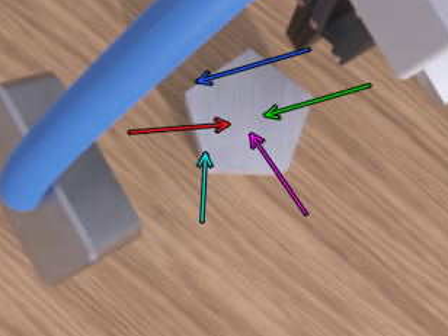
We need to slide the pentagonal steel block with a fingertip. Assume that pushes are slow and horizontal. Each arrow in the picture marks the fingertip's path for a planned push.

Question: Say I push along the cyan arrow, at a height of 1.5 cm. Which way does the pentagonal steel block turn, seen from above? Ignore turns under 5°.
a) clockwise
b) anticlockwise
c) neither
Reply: a
